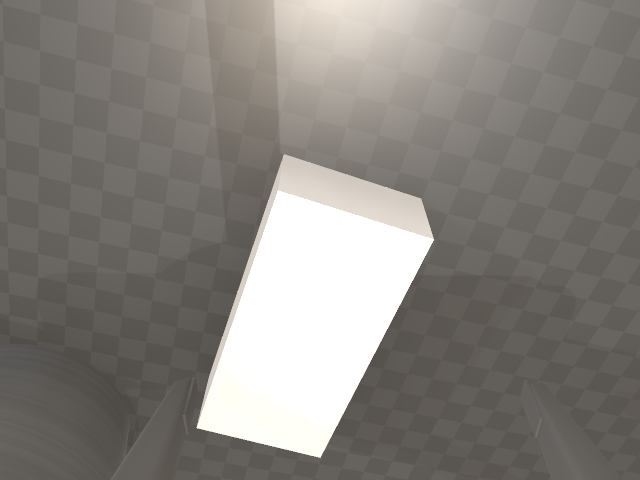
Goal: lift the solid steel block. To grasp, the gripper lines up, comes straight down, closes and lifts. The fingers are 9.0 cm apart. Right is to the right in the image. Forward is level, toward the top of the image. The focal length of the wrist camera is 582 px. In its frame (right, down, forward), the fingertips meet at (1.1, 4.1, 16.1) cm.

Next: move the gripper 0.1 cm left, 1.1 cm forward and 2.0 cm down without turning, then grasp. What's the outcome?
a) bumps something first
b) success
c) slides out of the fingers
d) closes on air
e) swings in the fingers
b

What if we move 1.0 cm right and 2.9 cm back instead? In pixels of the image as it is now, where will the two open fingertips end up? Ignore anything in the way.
(239, 456) and (537, 459)
